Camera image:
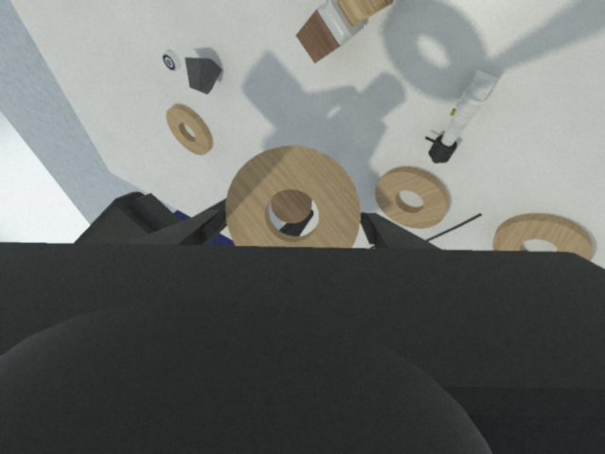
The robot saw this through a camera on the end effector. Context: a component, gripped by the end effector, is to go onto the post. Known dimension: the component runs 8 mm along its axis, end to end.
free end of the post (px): [291, 203]
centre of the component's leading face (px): [294, 211]
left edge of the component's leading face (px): [231, 209]
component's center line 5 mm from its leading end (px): [292, 214]
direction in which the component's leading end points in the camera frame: [0.11, -0.27, 0.96]
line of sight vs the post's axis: 15°
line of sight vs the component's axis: 17°
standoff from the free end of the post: 28 mm
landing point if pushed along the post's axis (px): [297, 197]

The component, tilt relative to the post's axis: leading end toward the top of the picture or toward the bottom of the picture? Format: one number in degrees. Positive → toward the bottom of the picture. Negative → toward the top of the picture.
2

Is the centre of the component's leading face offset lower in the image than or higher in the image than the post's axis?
higher

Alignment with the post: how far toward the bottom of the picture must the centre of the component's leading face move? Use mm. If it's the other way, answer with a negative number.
4

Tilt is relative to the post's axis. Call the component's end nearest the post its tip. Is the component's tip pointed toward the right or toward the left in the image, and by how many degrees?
Toward the right, 6°
